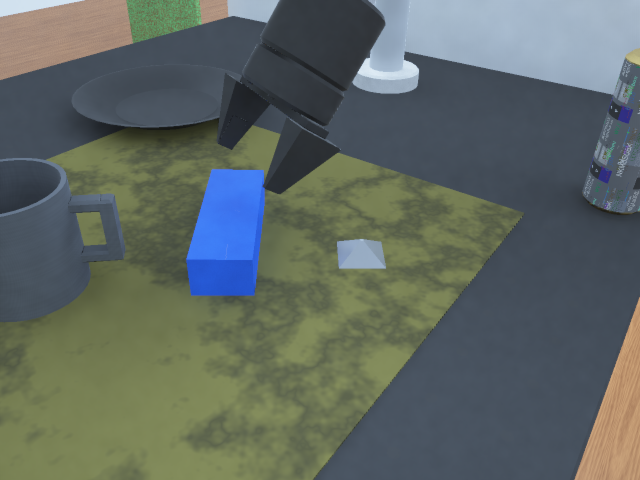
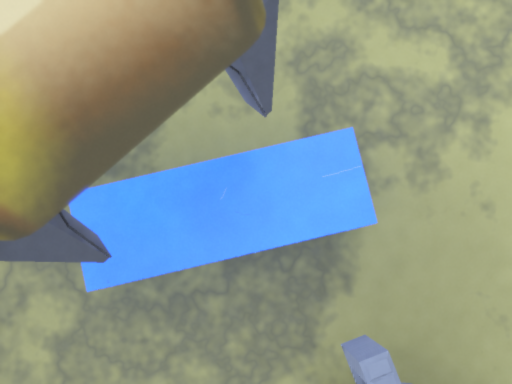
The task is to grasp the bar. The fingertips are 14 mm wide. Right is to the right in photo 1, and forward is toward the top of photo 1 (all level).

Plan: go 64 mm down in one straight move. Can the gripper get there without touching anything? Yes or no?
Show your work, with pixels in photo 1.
Path of the gripper's tip: (246, 167) to (249, 236)
Height above the table: 62 mm to -2 mm
After 27 mm, a finger hits the bar at (233, 178).
Answer: No
